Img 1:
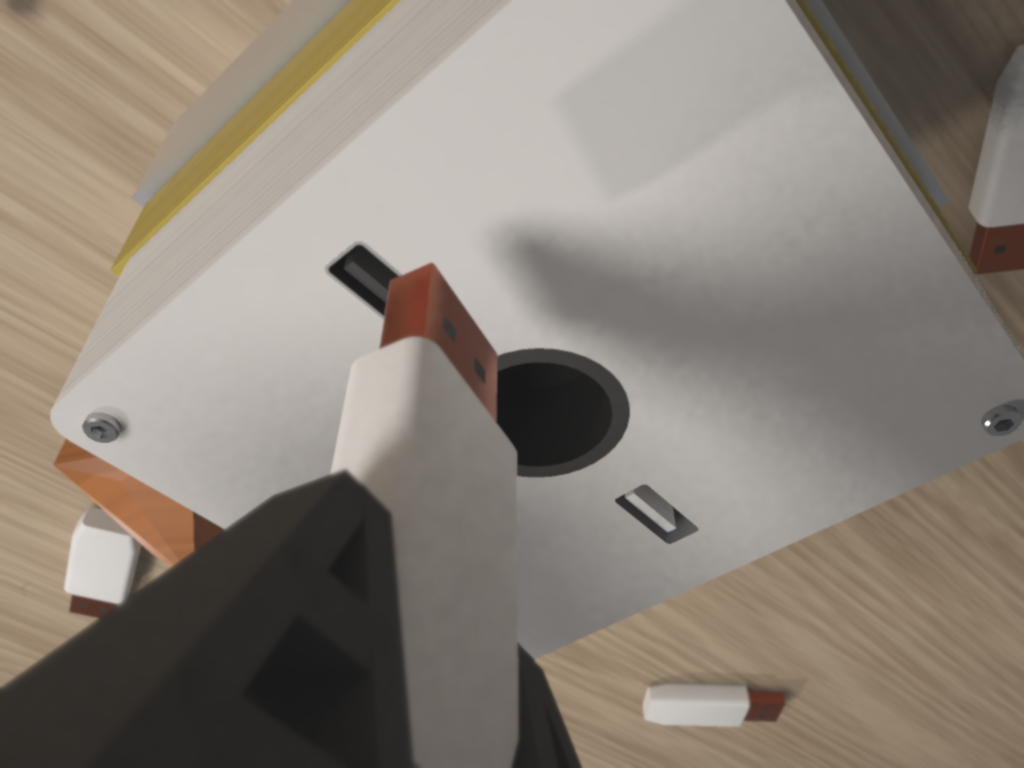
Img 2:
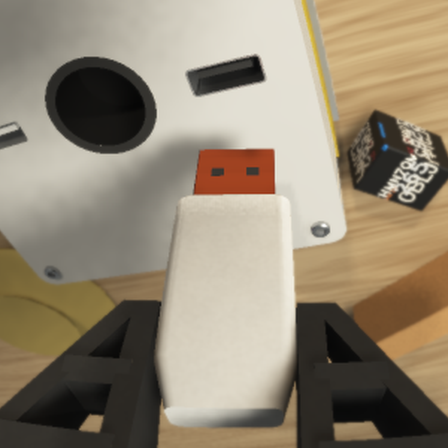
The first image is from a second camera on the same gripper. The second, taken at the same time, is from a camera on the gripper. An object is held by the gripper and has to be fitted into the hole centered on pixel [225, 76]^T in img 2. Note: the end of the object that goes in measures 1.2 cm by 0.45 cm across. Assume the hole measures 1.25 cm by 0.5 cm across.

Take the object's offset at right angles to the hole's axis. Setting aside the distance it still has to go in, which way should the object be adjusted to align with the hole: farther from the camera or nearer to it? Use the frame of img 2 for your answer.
Nearer
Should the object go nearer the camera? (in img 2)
Yes
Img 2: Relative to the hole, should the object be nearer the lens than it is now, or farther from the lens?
Nearer
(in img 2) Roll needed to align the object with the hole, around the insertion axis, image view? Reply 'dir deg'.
ccw 14
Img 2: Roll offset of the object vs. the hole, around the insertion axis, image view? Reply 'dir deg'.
cw 14
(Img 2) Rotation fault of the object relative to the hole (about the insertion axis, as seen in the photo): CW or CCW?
CW
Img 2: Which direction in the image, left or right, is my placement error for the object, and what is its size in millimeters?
Right, 3 mm
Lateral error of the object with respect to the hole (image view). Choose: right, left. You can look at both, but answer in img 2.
Right
